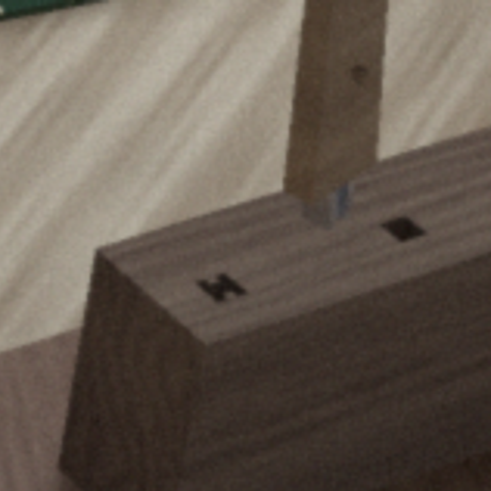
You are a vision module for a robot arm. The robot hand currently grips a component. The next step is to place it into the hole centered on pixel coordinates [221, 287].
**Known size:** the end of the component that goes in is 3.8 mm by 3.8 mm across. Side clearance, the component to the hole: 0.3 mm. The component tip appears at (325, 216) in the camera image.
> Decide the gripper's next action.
Tilt the component's back end 6 degrees right and 3 degrees farther from the camera, pivoting on its tip. Roll it 11 degrees clockwise, as seen from its back end. Shift the component 9.5 mm left. Then push it straight in.
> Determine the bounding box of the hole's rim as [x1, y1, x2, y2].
[196, 273, 246, 301]
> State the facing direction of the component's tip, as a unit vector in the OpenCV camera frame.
[0.02, 0.71, 0.71]
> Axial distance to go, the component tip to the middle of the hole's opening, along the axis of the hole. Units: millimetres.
11.3 mm
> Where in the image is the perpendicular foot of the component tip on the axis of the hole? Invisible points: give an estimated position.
(238, 200)
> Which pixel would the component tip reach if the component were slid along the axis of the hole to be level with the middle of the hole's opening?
(306, 304)
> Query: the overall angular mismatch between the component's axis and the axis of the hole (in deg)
6
